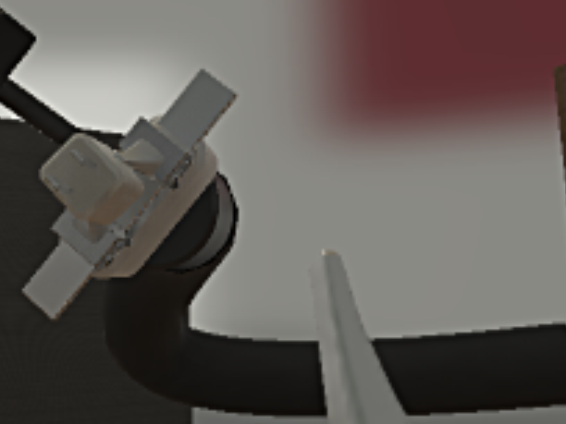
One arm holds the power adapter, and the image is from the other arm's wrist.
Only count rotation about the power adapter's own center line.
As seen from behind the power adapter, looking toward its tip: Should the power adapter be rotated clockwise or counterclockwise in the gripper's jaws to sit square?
clockwise
